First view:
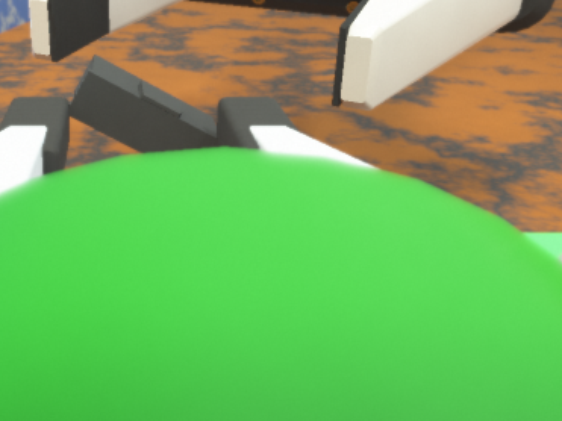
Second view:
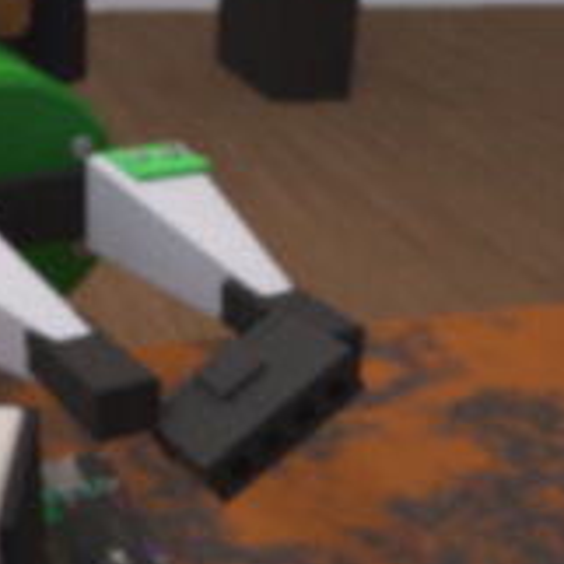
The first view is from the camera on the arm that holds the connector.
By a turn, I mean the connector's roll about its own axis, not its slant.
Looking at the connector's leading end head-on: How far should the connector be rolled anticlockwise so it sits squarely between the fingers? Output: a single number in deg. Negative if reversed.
-29
